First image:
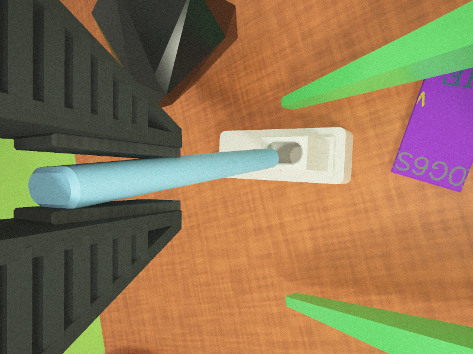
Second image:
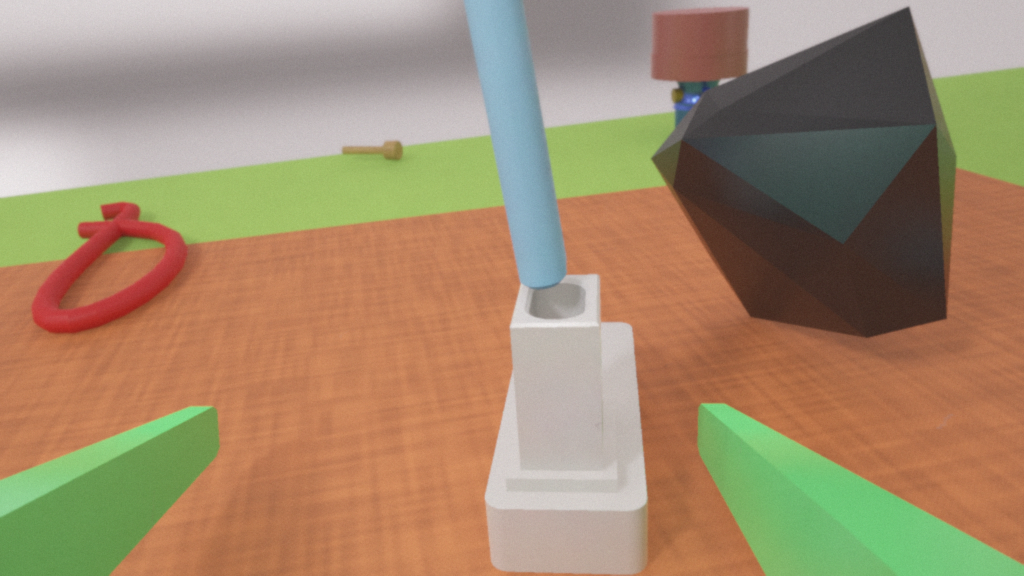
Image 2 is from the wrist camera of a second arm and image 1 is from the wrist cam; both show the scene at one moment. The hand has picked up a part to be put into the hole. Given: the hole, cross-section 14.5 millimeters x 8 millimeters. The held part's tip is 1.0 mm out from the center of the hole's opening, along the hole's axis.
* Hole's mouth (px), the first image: [282, 152]
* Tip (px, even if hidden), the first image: [262, 158]
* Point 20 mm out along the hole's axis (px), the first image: [254, 147]
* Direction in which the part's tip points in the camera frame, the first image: [0.50, -0.11, 0.86]
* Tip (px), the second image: [544, 273]
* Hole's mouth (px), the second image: [557, 297]
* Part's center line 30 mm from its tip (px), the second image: [508, 77]
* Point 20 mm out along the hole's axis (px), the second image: [551, 161]
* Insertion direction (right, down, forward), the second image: [0.07, 0.92, 0.38]
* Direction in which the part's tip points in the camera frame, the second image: [0.19, 0.89, 0.42]
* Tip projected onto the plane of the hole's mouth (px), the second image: [544, 279]
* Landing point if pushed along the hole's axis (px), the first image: [264, 158]
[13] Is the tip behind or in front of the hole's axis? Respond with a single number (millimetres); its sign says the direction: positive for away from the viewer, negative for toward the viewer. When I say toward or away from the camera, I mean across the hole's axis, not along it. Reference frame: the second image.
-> 7.6
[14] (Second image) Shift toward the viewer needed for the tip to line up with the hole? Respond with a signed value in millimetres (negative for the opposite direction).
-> 7.6
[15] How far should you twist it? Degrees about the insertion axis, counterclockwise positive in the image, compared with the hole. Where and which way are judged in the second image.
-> -3
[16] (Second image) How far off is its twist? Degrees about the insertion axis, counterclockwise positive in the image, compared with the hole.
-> +3
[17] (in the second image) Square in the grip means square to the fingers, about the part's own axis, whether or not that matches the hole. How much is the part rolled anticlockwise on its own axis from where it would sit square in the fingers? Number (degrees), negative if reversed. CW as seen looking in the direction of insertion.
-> 0
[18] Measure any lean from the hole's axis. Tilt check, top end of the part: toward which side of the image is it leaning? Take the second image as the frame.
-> Left
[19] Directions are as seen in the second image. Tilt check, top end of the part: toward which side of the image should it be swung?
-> Right
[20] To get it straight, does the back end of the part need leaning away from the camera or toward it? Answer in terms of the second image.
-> Away from the camera
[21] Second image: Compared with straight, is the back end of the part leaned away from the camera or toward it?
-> Toward the camera
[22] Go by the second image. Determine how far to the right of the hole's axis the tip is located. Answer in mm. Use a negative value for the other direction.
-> -1.8
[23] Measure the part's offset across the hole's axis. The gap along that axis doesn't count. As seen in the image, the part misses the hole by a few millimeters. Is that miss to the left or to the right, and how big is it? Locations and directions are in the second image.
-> To the left, 1.8 mm
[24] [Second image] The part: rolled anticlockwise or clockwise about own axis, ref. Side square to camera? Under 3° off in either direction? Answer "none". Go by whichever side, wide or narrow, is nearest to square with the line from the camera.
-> Clockwise
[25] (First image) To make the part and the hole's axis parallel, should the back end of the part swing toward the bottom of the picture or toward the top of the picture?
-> Up
